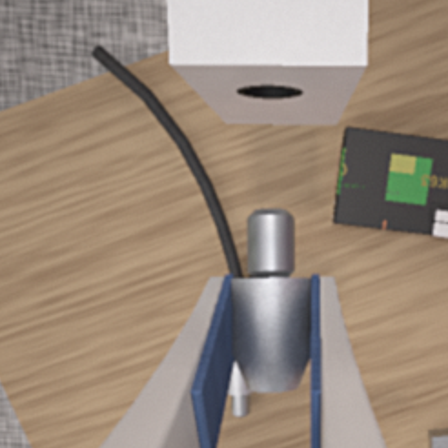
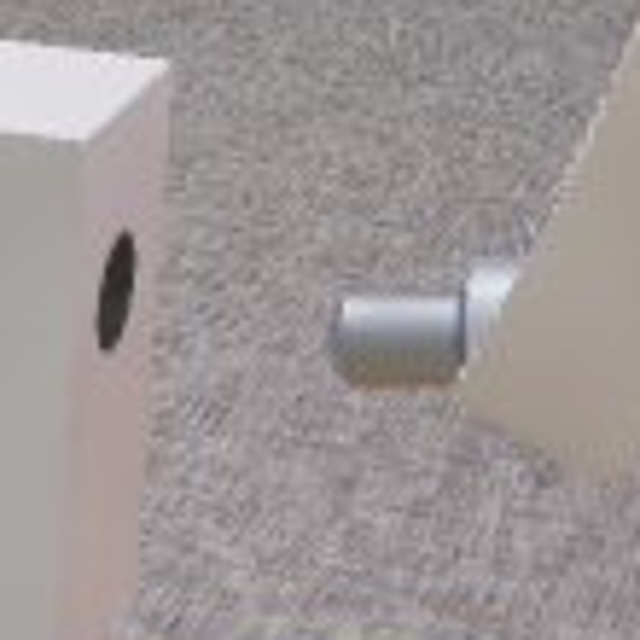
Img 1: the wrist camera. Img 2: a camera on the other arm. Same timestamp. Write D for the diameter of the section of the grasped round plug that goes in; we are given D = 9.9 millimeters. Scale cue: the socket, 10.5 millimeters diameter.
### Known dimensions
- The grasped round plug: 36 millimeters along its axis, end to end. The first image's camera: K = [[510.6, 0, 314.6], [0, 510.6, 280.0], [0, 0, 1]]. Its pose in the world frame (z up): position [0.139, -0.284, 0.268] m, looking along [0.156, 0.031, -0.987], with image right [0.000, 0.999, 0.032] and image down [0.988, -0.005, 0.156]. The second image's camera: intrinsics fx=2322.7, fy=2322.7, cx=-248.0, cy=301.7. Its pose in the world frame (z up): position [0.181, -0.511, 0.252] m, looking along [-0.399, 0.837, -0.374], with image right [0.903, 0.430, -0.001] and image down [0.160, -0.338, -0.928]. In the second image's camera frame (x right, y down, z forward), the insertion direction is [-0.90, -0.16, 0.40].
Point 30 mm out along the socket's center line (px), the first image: (272, 243)
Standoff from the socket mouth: 0.0233 m
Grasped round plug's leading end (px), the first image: (270, 210)
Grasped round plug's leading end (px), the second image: (336, 336)
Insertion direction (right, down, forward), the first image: [0.00, -0.99, -0.16]
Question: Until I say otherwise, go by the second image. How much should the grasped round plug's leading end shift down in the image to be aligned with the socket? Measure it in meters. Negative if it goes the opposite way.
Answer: -0.0009
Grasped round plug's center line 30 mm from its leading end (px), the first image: (272, 355)
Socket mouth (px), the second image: (116, 291)
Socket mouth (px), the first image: (270, 92)
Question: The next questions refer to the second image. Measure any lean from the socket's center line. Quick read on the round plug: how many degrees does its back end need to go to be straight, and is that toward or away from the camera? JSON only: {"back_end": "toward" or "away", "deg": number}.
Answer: {"back_end": "away", "deg": 3}
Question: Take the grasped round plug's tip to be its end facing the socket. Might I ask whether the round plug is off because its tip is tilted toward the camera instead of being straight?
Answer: No
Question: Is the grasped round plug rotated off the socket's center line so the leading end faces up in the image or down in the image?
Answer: Down
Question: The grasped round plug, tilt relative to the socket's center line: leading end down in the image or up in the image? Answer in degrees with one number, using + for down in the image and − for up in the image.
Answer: 9
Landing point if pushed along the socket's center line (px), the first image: (269, 93)
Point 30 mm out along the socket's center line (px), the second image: (405, 338)
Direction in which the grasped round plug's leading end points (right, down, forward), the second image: [-0.90, -0.01, 0.44]
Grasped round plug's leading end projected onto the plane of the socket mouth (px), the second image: (115, 300)
